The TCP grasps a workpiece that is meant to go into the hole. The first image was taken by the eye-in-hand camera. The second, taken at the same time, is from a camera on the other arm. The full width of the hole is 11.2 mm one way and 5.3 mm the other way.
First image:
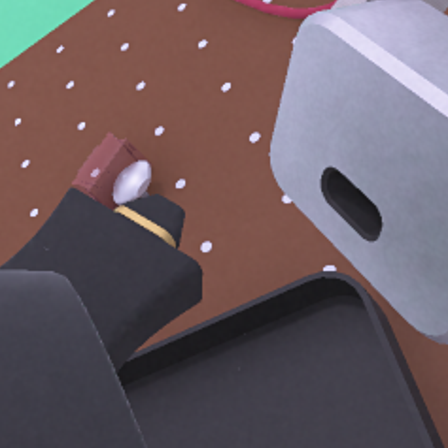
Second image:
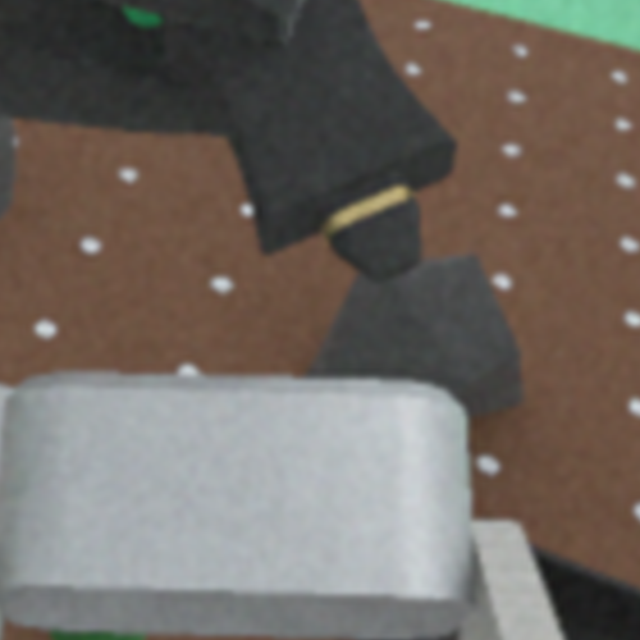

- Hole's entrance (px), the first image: [350, 203]
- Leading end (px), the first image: [169, 206]
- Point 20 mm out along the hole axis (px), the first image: [227, 238]
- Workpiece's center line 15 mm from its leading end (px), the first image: [107, 267]
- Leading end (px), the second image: [398, 270]
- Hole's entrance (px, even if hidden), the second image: [244, 430]
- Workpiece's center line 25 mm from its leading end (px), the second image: [299, 84]
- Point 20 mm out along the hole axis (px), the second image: [247, 221]
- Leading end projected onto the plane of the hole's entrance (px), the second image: [405, 454]
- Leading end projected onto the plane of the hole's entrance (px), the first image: [268, 180]
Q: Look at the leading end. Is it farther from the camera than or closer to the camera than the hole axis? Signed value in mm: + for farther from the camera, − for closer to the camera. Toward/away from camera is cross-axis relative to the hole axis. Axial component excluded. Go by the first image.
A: 18
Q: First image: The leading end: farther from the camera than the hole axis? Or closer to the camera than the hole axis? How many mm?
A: Farther, 18 mm
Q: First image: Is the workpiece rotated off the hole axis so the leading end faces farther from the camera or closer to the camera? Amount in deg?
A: Farther, 10°
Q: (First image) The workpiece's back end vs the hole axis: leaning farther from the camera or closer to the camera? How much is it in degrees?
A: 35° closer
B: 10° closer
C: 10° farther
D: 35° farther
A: B
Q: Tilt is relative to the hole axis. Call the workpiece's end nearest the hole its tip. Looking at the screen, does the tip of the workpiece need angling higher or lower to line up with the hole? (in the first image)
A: Lower
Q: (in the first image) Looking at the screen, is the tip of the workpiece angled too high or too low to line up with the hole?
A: Too high
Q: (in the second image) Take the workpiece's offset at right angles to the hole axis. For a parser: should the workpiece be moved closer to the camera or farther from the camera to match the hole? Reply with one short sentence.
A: It should be moved closer to the camera.
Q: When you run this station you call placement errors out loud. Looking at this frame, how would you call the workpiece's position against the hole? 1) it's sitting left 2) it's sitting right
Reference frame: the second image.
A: 2
